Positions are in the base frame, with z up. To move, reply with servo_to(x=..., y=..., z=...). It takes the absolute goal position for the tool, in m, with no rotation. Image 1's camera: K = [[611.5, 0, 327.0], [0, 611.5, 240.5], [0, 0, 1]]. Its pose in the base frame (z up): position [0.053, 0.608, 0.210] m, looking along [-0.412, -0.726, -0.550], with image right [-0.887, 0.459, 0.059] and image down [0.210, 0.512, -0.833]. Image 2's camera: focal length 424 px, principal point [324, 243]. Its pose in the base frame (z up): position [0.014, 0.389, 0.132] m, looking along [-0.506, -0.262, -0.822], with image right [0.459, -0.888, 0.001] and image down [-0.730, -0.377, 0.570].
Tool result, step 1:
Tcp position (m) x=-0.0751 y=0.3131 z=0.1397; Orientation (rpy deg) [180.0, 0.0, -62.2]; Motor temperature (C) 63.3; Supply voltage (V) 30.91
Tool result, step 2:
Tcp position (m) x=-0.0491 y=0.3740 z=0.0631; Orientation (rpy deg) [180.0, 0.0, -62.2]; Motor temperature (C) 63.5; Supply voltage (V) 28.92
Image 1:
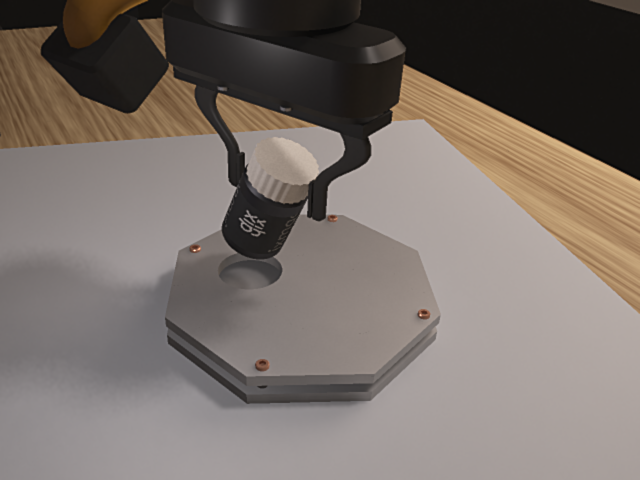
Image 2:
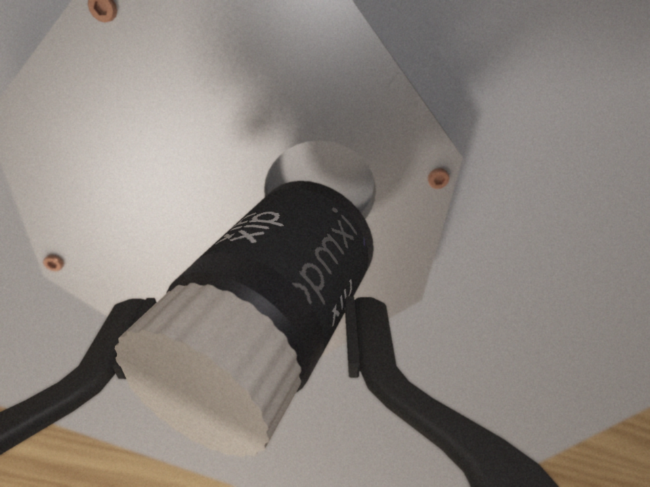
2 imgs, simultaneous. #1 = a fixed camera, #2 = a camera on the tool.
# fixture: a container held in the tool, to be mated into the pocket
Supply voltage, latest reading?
28.92 V
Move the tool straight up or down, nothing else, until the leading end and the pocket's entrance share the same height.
servo_to(x=-0.0491, y=0.3740, z=0.0425)
